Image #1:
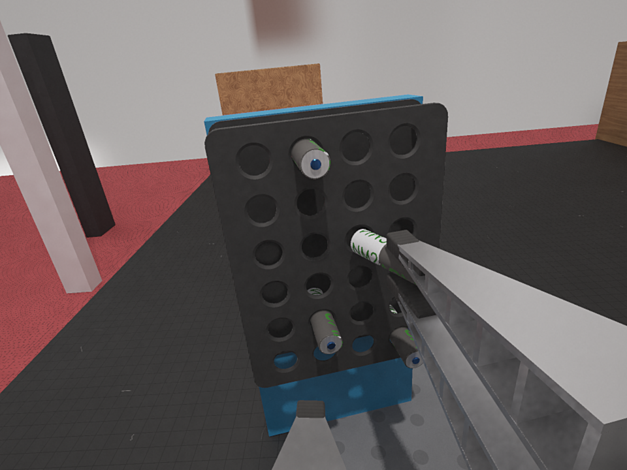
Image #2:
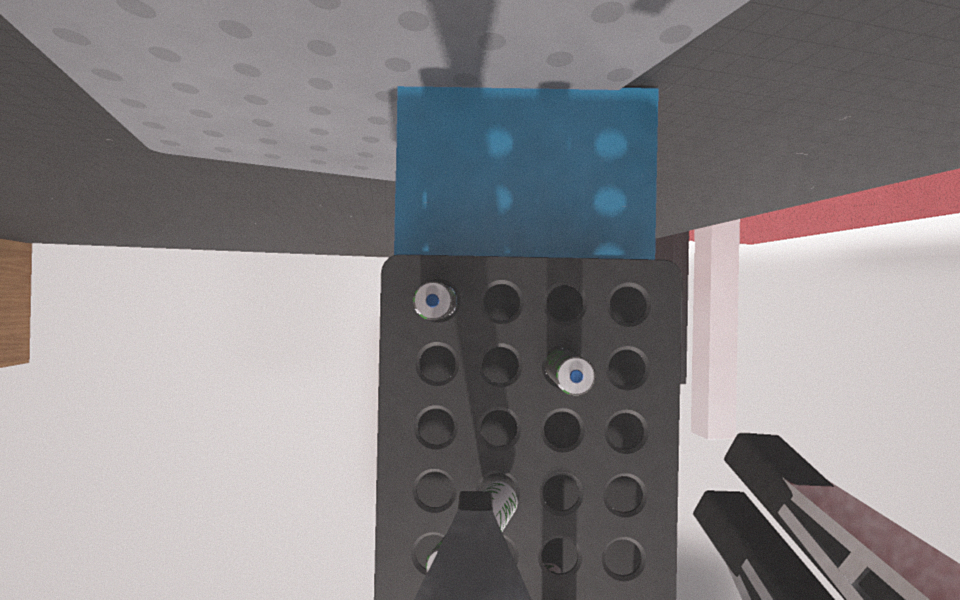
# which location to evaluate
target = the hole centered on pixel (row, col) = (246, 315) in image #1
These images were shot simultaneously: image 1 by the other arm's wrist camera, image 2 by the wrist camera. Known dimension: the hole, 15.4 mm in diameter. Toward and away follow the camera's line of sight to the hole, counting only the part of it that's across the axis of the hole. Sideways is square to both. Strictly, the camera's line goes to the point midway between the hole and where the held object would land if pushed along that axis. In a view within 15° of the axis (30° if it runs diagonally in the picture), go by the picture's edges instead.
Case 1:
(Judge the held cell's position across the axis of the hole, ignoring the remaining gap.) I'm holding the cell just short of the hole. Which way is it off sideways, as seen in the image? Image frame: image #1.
Right.
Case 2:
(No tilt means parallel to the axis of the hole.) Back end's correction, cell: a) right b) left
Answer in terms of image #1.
b
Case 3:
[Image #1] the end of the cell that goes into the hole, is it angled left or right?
left
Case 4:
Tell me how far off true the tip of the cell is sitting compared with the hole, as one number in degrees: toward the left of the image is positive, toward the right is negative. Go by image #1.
20.0°
